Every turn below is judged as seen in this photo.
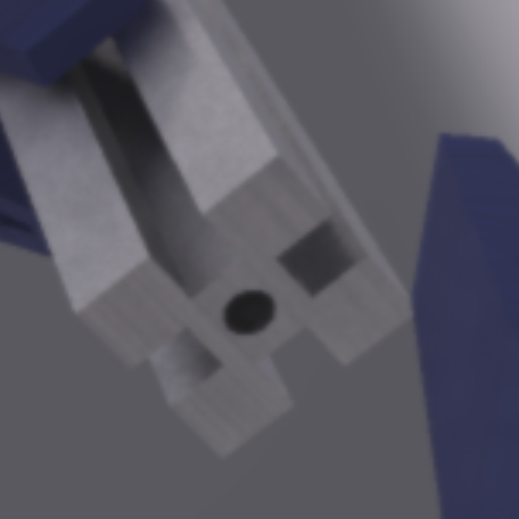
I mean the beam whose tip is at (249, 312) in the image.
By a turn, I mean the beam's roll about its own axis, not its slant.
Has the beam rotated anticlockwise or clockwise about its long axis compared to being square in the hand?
Anticlockwise
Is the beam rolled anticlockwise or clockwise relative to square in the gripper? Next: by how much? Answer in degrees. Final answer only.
10.8° anticlockwise
